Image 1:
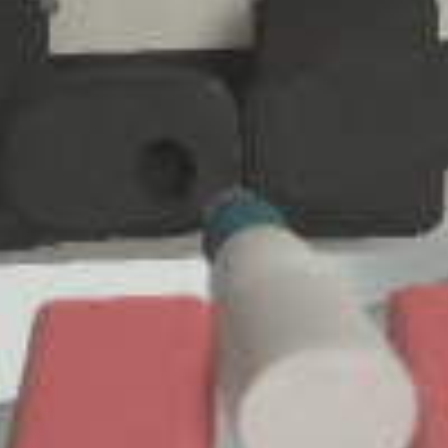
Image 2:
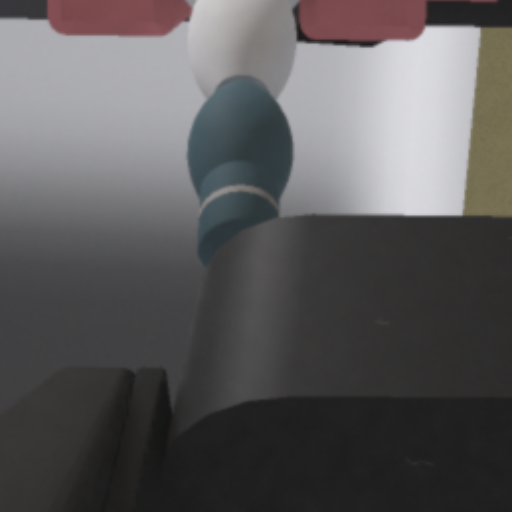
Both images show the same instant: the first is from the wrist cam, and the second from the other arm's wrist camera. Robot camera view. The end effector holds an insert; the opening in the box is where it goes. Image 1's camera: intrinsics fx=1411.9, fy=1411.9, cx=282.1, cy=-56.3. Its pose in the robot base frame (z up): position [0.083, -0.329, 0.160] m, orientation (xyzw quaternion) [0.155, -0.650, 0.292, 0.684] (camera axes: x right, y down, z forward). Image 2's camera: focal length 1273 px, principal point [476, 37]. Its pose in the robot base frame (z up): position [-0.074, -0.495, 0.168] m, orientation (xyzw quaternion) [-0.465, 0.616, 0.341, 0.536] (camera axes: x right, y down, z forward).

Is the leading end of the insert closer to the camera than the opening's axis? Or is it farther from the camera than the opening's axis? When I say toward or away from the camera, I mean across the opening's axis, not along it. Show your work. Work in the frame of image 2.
Tip at [239, 251], opening at [336, 316]
Gap along the axis ≈ 9.9 mm
Pushed straight in, it lands at [221, 351]
Its miss has a component of 46.9 px farther from the camera
Scale that way ≈ 10.09 px/mm
Offset = 46.9 / 10.09 = 4.6 mm
Answer: farther
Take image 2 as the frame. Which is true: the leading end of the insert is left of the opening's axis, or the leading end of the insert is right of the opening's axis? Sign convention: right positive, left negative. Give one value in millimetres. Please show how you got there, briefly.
Tip at [239, 251], opening at [336, 316]
Gap along the axis ≈ 9.9 mm
Pushed straight in, it lands at [221, 351]
Its miss has a component of 109.3 px left
Scale that way ≈ 14.7 px/mm
Offset = 109.3 / 14.7 = 7.4 mm
Answer: -7.4
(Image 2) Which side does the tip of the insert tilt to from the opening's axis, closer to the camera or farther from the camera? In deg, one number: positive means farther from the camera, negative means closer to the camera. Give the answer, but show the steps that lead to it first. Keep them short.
Tip at [239, 251]
30 mm back along its center line: [242, 43]
If it were straight, that would be at [279, 29]
The difference has a component of 17.9 px farther from the camera
At about 8.6 px/mm, that's 17.9 / 8.6 = 2.1 mm
Its back end leans asin(2.1 / 30) = 4° that way, so its tip points closer to the camera
Answer: -4
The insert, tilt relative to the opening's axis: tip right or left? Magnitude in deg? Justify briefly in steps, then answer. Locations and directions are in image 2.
Tip at [239, 251]
30 mm back along its center line: [242, 43]
If it were straight, that would be at [279, 29]
The difference has a component of 34.9 px left
At about 10.63 px/mm, that's 34.9 / 10.63 = 3.3 mm
Its back end leans asin(3.3 / 30) = 6° that way, so its tip points right
Answer: right, 6°
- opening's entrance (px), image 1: [164, 171]
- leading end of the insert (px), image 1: [232, 214]
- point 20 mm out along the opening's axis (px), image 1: [149, 198]
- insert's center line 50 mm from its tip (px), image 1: [300, 360]
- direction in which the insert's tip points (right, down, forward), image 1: [-0.13, -0.02, 0.99]
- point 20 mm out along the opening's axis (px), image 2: [351, 131]
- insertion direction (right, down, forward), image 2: [0.03, 0.56, -0.82]
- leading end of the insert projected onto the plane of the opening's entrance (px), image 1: [234, 200]
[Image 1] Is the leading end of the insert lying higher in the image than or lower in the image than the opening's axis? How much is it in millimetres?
lower, 3.3 mm
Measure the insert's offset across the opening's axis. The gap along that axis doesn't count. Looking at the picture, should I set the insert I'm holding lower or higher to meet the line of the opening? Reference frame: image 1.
higher
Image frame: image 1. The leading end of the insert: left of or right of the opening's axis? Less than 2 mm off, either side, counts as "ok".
right
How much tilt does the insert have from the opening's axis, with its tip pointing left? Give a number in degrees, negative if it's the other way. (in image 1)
7
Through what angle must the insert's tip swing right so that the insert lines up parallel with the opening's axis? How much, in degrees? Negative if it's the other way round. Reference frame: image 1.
7
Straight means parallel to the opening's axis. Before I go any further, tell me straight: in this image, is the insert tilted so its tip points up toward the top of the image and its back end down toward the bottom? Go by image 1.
Yes
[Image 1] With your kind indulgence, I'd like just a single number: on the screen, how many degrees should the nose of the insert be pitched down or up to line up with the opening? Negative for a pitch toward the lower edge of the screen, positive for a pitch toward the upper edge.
-3°
